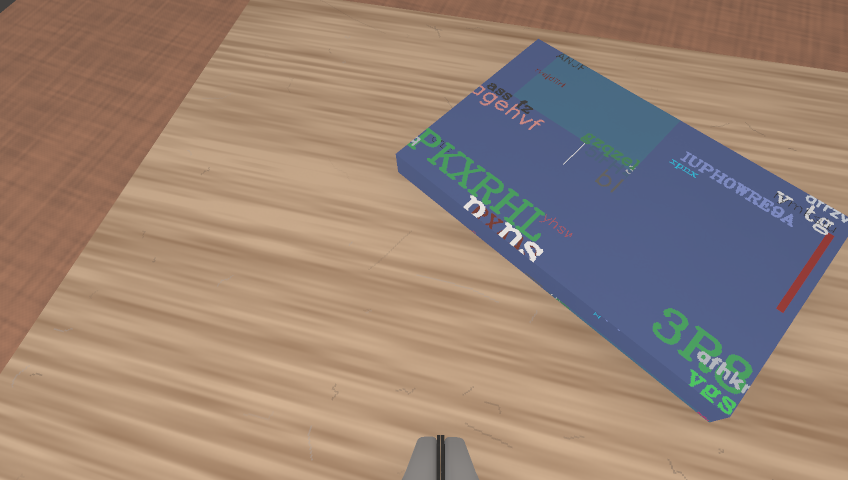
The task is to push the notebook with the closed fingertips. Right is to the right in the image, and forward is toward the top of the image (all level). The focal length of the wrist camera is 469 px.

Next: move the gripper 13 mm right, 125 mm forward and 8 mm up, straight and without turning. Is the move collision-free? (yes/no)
no

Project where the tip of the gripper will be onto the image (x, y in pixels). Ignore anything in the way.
(468, 96)

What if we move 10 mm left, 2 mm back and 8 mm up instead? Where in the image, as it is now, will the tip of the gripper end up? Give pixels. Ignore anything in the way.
(403, 451)
